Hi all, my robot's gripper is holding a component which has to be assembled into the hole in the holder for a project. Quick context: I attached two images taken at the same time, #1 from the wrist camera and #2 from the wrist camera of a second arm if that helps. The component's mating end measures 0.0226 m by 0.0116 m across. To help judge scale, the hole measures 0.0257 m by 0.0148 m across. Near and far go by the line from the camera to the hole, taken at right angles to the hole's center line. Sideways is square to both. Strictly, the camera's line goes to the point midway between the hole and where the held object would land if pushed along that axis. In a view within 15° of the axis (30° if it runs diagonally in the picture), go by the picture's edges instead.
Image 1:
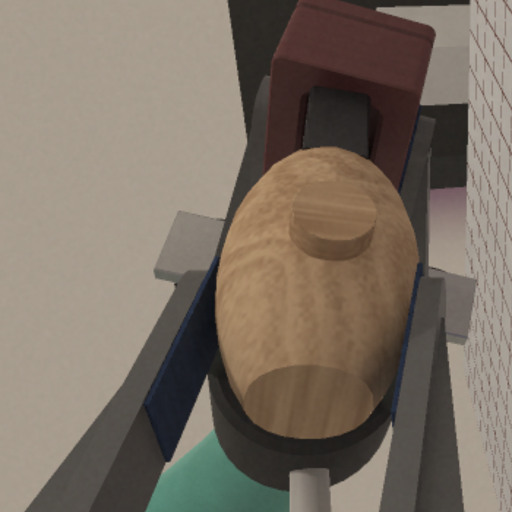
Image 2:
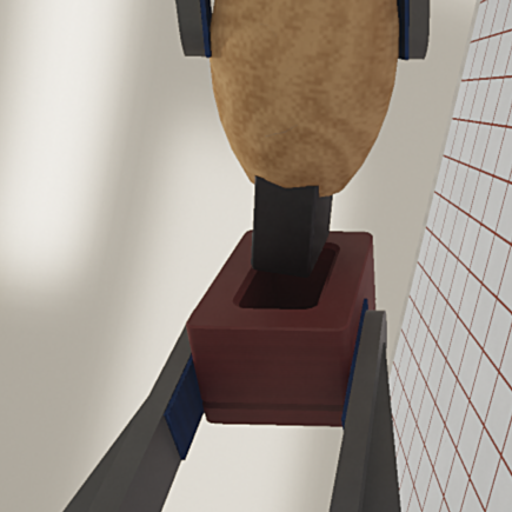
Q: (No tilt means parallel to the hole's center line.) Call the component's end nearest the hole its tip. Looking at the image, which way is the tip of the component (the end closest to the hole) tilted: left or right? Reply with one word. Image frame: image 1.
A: left

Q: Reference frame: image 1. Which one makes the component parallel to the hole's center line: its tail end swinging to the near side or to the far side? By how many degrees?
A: Far side, 5 degrees

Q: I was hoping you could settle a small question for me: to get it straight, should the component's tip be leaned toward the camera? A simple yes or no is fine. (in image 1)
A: Yes

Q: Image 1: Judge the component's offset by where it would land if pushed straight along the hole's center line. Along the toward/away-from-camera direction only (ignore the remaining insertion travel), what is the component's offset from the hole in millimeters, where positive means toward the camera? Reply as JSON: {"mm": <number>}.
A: {"mm": 5.7}

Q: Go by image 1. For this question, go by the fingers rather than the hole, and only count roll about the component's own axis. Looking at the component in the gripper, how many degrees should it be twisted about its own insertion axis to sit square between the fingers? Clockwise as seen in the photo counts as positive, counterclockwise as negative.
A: -15°
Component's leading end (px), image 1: [334, 131]
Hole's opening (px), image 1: [335, 147]
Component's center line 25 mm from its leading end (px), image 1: [326, 219]
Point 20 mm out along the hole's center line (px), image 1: [313, 216]
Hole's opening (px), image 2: [290, 272]
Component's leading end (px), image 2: [292, 251]
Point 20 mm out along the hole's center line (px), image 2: [279, 179]
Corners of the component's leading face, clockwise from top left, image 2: [278, 228], [328, 236], [308, 278], [251, 269]
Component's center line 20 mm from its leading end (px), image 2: [299, 159]
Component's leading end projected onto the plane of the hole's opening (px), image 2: [293, 258]
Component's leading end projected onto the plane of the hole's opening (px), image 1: [336, 126]

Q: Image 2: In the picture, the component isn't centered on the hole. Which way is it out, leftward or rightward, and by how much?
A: Rightward, 0.9 mm

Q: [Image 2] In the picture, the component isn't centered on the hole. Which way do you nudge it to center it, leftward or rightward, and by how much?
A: Leftward, 0.9 mm

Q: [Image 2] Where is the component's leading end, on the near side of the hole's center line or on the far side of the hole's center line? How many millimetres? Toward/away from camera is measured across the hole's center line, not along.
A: Far side, 5.8 mm

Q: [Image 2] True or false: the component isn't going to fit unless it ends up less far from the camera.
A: True
